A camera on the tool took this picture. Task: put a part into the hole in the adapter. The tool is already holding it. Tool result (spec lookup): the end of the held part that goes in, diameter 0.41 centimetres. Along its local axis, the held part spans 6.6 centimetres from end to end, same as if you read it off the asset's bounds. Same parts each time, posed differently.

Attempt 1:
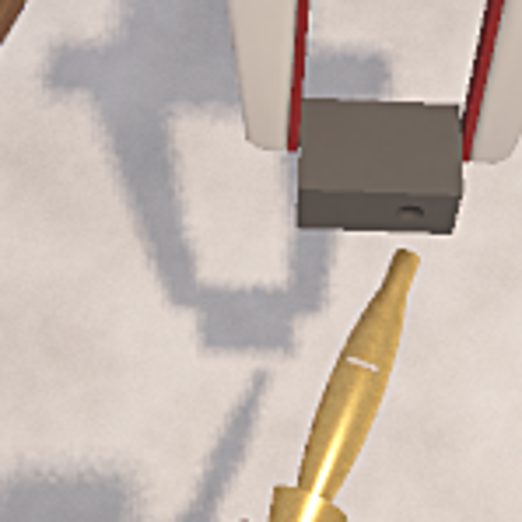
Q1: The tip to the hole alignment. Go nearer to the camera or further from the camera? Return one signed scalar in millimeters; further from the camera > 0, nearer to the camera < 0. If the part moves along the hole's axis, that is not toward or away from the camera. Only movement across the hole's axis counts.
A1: -4

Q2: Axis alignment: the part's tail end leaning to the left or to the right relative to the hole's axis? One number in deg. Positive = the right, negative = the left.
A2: -20

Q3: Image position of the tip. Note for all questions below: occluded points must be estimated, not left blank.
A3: (407, 256)

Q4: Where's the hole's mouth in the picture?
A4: (410, 212)

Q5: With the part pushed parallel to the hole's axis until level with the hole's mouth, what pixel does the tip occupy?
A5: (407, 223)

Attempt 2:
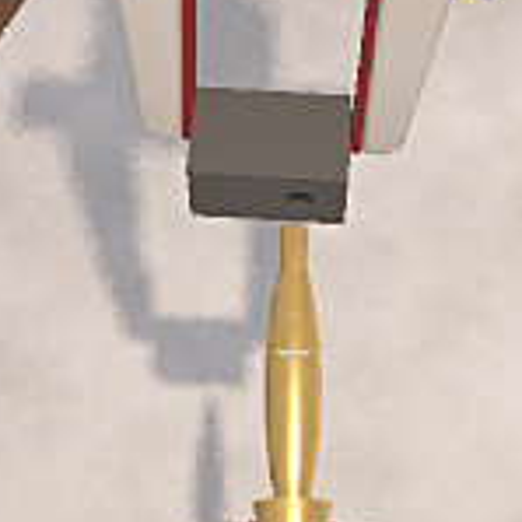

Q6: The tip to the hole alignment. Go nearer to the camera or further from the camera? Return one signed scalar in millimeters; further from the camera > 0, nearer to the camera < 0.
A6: +2

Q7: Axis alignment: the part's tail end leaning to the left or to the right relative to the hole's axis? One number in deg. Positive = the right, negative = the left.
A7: +4

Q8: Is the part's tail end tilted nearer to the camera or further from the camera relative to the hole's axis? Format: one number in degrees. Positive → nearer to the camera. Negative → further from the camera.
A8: -9

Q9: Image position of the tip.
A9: (293, 228)

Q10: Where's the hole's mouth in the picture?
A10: (299, 199)

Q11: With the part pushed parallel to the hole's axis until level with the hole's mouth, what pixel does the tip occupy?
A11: (296, 192)

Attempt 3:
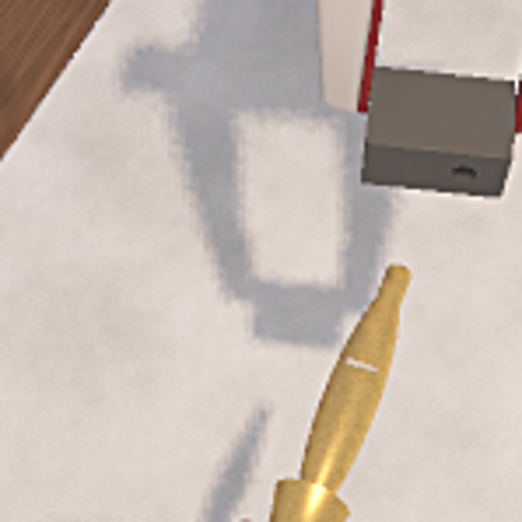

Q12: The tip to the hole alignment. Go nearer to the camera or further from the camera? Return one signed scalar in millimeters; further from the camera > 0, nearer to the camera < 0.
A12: +4

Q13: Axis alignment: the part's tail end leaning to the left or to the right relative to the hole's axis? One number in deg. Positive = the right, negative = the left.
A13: -13

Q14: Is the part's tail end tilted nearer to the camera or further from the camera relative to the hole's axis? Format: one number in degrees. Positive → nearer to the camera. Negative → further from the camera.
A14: +7

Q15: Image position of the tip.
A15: (399, 271)

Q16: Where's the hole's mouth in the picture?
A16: (463, 174)

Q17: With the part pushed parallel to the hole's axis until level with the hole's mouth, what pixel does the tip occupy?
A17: (409, 156)

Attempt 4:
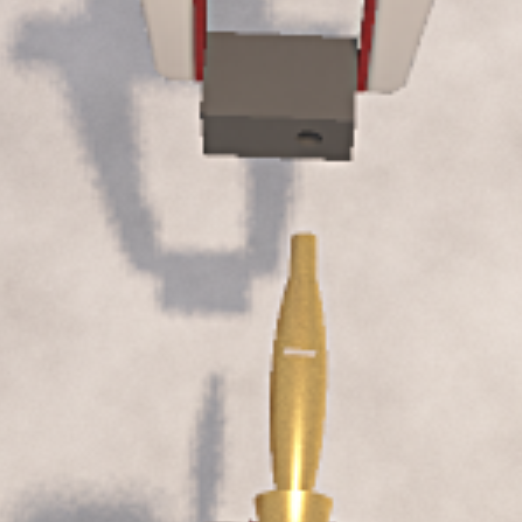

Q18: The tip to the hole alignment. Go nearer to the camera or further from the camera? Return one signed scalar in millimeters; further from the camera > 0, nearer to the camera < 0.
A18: 0

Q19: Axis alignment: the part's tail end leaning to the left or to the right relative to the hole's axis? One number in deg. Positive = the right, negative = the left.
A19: 0

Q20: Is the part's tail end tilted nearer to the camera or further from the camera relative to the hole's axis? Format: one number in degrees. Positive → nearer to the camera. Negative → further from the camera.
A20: 0

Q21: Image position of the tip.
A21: (304, 238)

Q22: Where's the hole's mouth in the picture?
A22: (308, 138)

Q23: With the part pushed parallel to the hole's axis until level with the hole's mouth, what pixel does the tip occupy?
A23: (308, 138)

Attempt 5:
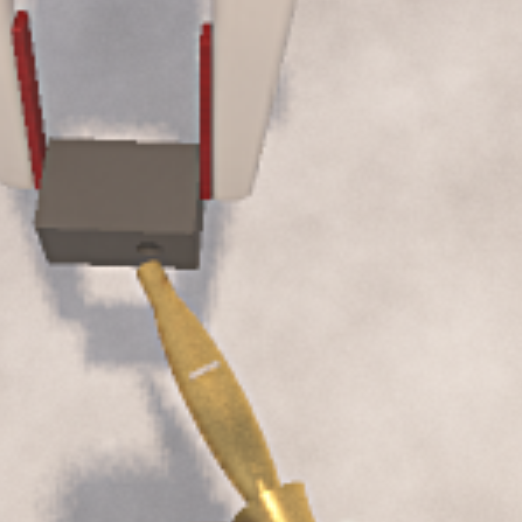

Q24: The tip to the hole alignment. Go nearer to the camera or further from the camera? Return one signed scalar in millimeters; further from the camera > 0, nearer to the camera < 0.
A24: +4

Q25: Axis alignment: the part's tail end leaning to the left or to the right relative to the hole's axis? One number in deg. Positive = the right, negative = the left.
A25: +29

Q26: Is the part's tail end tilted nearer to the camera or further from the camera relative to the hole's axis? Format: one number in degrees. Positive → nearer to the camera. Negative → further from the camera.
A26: +6

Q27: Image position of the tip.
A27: (148, 268)

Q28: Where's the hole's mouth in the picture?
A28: (149, 249)

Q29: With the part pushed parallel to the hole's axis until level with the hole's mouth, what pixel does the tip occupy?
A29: (151, 236)

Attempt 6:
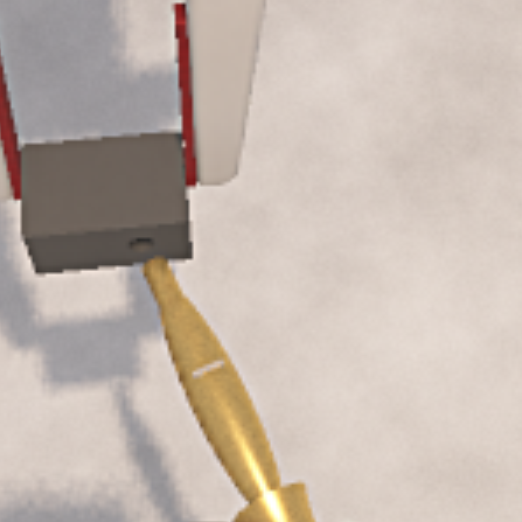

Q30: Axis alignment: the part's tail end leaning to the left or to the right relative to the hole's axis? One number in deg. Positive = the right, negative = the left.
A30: +20

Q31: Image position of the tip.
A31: (153, 264)

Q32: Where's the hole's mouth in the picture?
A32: (142, 244)

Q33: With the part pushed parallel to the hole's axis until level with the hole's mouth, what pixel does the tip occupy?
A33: (152, 244)

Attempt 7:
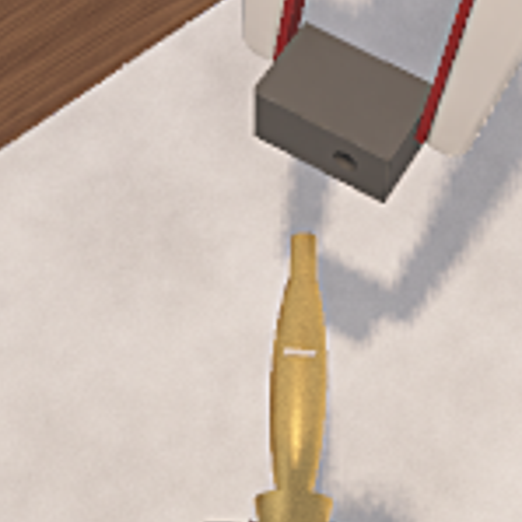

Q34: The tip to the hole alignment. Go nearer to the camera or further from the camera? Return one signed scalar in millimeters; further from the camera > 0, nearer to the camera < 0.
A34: -4

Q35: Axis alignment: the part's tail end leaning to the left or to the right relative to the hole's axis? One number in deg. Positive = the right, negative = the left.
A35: +29

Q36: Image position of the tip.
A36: (304, 238)

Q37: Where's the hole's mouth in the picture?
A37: (345, 161)

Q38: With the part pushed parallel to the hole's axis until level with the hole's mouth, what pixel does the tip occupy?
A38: (347, 176)
